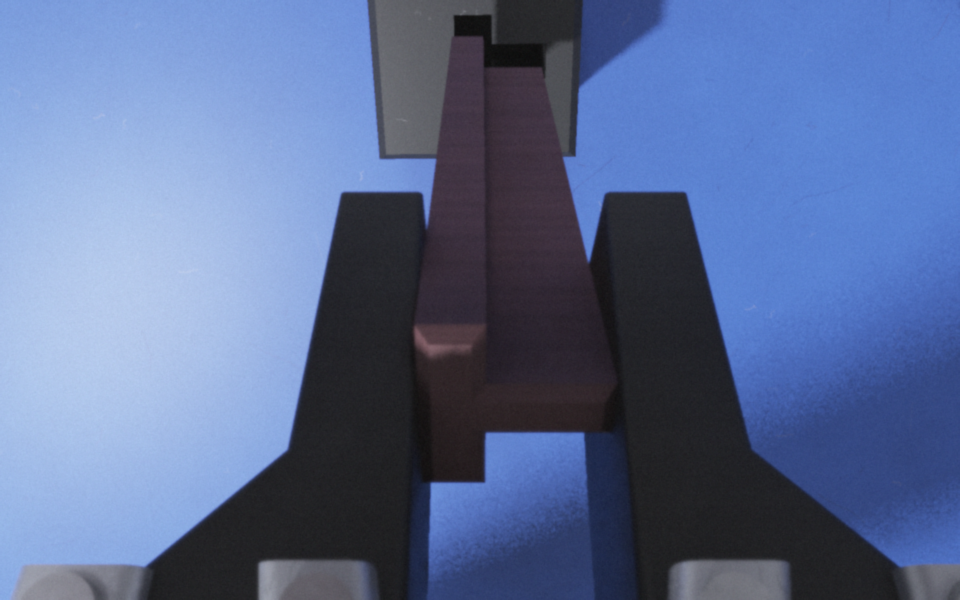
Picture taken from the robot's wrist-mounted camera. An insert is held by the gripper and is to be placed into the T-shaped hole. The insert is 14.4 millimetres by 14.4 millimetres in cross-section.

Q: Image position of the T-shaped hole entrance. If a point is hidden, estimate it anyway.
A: [500, 61]

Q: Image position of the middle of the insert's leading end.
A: [496, 79]

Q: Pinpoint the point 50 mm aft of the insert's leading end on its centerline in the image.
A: [504, 200]

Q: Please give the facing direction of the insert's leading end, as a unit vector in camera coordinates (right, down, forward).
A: [0.00, -0.50, 0.87]

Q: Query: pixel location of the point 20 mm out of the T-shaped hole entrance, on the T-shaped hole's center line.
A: [503, 94]

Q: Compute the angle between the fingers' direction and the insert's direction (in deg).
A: 32°

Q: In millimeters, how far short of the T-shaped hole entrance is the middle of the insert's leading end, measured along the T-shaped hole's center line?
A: Unclear from nearly end-on: probably 0 to 16 mm. A side view would settle it.

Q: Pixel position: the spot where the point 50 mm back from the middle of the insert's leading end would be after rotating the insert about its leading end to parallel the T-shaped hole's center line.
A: [504, 201]

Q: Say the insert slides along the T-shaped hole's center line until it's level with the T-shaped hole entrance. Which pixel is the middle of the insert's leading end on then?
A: [495, 61]

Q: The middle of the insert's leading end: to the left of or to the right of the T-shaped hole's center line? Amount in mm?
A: left, 0.8 mm

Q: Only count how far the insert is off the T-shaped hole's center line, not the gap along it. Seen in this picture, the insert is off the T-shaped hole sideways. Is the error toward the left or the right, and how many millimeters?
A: Toward the left, 0.8 mm

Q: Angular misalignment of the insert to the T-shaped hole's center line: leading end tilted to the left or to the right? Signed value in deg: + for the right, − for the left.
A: 0

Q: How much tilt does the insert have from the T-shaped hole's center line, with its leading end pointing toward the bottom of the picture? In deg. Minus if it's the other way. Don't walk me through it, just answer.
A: 0

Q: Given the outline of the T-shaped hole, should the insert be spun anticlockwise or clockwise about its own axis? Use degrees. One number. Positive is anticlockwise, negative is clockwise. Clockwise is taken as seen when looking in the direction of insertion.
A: 1
